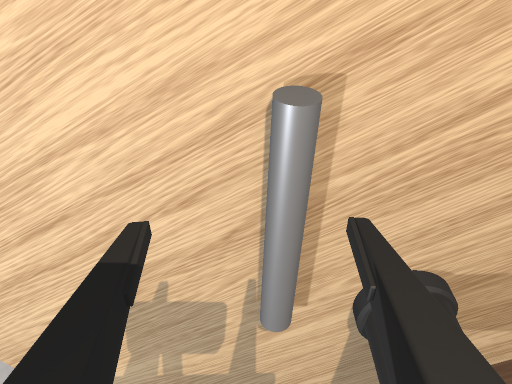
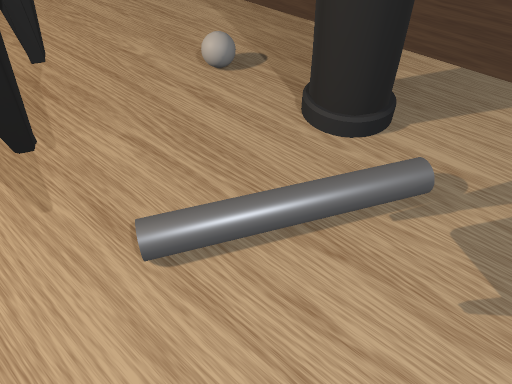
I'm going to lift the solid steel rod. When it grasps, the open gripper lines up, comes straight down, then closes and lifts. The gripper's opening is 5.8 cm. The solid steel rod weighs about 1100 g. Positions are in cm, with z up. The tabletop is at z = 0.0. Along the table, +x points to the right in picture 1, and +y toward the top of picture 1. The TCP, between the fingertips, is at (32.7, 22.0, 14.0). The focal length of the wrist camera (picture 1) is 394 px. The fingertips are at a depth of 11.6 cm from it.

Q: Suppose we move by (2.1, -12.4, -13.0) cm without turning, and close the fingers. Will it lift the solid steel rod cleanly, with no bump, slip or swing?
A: Yes
